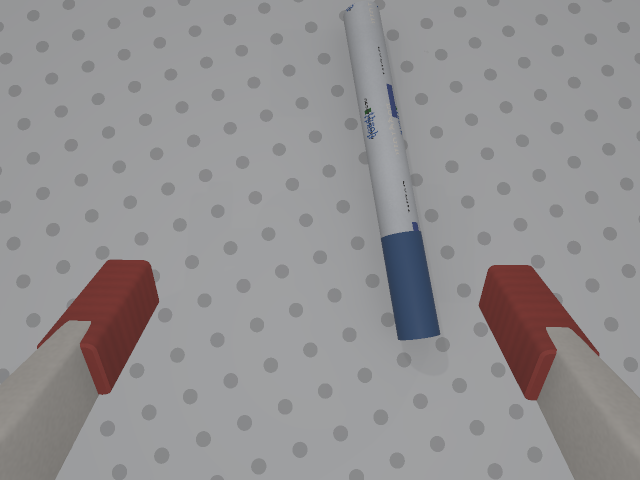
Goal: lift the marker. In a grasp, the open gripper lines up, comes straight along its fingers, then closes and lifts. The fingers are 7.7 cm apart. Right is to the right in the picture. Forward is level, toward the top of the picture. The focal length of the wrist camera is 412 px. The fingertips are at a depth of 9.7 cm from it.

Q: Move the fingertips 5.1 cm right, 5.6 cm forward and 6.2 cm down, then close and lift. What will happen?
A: It's held firmly, and lifts cleanly.

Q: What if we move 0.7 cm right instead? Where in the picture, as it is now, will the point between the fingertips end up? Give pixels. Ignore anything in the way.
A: (347, 284)

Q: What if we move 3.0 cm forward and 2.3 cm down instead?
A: (319, 190)

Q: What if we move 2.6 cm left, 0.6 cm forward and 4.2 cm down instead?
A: (241, 274)

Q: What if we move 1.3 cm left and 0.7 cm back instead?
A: (263, 316)

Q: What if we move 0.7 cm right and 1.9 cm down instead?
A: (344, 288)

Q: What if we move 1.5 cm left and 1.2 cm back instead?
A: (253, 336)

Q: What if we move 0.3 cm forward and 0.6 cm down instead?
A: (319, 272)

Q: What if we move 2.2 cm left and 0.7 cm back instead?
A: (224, 313)
